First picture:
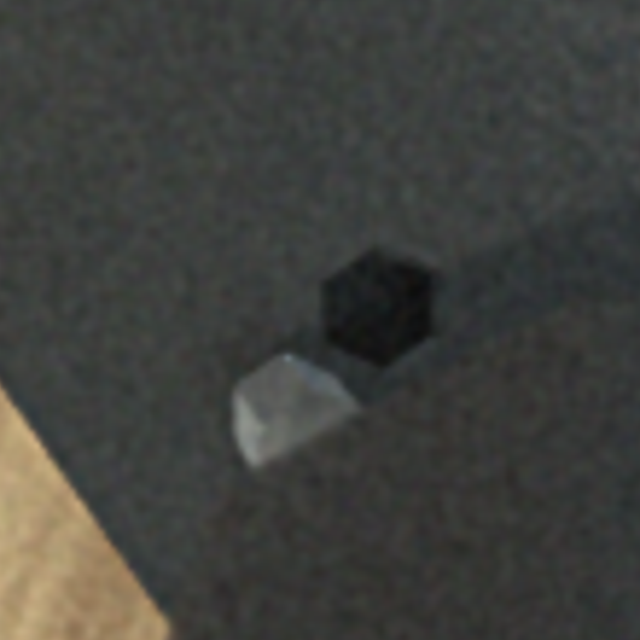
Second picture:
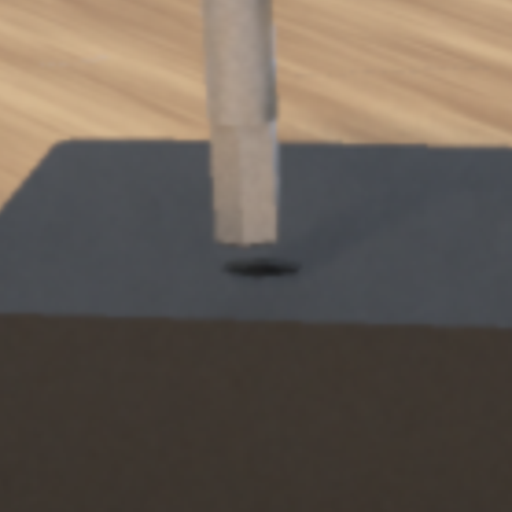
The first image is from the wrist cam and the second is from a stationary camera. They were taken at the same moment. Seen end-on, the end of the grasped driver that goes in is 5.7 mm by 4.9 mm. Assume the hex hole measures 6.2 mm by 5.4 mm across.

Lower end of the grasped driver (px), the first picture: [284, 407]
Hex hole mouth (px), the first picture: [382, 312]
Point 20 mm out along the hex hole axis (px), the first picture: [476, 412]
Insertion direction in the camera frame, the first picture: [-0.29, -0.13, 0.95]
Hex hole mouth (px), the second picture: [261, 267]
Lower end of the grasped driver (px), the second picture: [249, 240]
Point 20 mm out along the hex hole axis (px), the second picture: [259, 26]
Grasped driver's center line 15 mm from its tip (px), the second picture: [239, 57]
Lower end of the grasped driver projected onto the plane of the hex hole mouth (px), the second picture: [249, 286]
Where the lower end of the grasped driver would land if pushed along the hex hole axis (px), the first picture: [271, 388]
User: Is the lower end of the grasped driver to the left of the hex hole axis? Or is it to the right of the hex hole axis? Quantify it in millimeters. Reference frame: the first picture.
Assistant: Left, 5.8 mm
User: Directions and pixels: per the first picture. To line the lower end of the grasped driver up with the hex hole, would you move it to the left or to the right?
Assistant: Right
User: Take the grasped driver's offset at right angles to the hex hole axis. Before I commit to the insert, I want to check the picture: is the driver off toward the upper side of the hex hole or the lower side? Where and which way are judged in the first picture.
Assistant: It's off toward the lower side in the picture.
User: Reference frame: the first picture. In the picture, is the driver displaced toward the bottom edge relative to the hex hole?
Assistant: Yes
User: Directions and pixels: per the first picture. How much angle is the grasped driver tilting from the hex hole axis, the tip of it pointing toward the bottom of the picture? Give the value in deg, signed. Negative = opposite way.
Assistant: +2
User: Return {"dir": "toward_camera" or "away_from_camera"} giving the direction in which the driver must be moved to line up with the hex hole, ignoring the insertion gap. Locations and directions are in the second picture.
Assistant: {"dir": "away_from_camera"}
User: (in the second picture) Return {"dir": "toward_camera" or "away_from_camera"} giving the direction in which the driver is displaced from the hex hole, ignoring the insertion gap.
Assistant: {"dir": "toward_camera"}
